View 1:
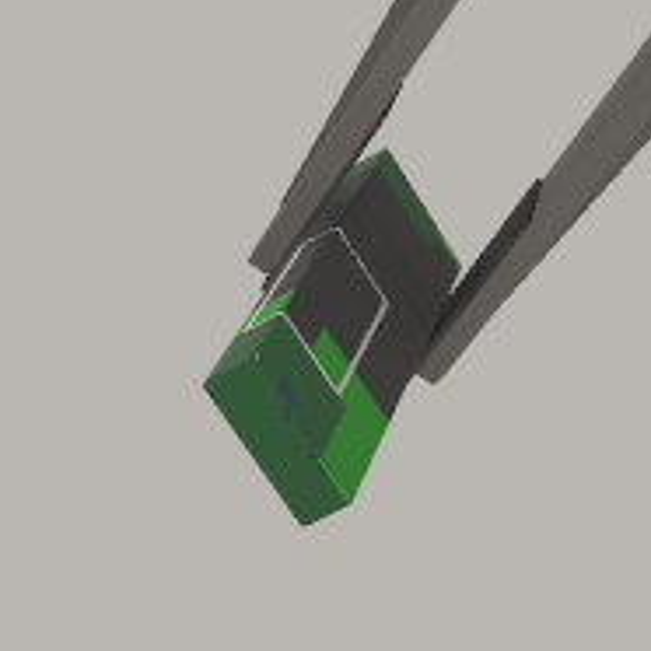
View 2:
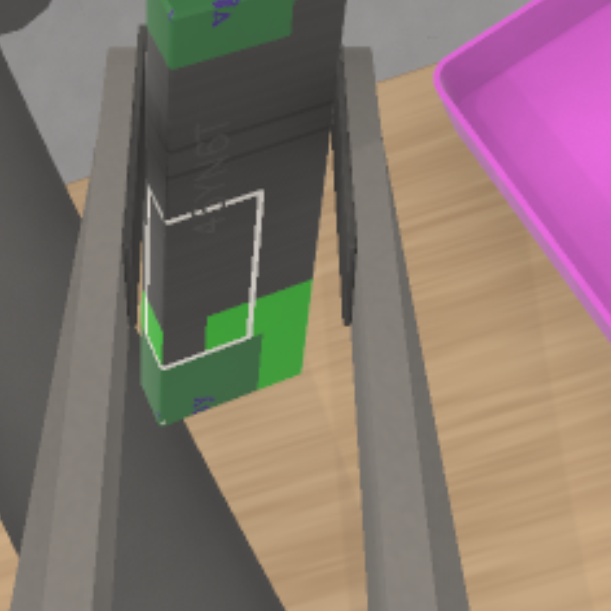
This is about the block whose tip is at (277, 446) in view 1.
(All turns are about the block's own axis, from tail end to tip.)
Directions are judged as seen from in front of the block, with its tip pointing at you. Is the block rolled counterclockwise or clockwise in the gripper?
clockwise
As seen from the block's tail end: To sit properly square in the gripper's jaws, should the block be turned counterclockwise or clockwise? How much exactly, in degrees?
clockwise, 24°
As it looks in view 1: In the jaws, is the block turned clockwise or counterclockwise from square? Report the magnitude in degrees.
clockwise, 24°
